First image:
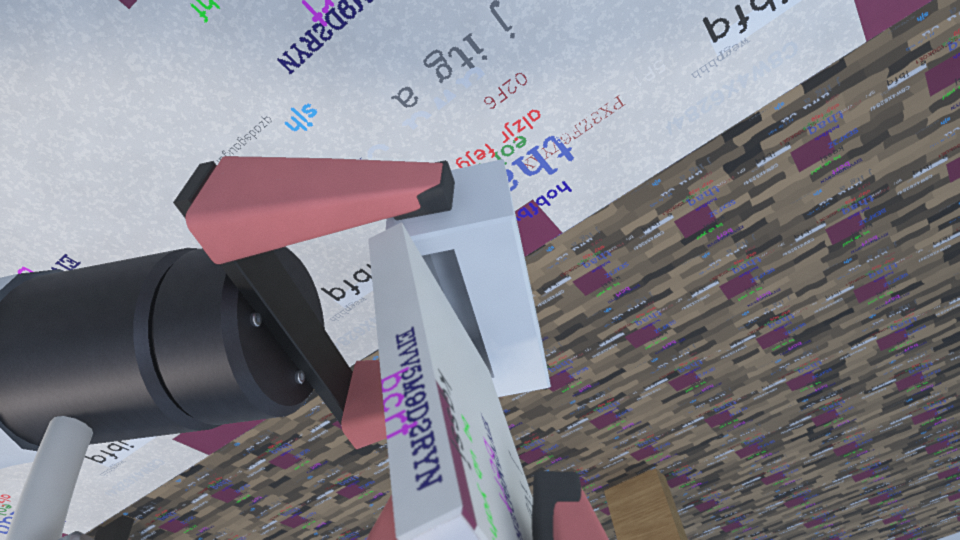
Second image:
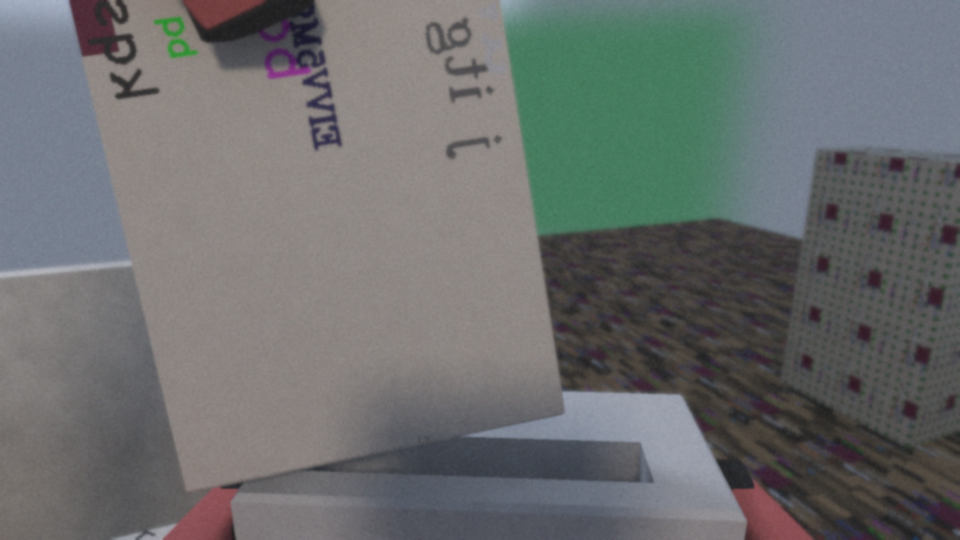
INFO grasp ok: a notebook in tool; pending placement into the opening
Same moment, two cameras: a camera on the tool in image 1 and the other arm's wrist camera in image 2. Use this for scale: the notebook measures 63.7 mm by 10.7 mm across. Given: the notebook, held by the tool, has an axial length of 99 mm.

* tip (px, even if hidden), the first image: (433, 309)
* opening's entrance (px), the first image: (459, 323)
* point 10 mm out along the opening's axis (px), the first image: (460, 346)
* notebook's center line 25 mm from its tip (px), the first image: (445, 358)
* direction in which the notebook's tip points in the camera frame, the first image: [-0.21, -0.47, 0.85]
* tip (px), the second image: (384, 441)
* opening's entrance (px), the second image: (471, 455)
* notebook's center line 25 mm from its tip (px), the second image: (357, 304)
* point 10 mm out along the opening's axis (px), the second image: (470, 408)
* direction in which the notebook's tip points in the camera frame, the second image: [0.17, 0.98, 0.12]
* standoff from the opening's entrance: 6 mm
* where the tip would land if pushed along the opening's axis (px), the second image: (385, 469)
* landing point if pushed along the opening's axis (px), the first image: (433, 296)
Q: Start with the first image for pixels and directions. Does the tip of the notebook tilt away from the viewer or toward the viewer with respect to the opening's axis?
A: away
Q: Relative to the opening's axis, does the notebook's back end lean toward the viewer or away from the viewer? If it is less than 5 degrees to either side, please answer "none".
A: toward
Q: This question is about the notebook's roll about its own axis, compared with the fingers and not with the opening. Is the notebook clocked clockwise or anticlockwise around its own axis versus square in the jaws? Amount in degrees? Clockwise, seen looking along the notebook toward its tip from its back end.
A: anticlockwise, 24 degrees
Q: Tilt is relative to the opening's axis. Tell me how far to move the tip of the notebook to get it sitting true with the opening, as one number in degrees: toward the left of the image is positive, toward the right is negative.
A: -8°
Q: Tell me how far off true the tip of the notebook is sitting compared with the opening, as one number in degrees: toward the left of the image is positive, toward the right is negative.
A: 8°
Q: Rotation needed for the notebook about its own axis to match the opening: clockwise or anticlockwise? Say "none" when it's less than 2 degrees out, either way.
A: clockwise
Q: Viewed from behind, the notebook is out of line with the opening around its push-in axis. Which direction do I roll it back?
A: Clockwise
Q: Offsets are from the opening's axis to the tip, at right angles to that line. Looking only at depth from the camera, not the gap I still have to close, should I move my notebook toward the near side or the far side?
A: Toward the far side.
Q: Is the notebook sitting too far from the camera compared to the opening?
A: No
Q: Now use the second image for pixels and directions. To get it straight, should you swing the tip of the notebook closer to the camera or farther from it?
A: farther
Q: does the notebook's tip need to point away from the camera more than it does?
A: yes
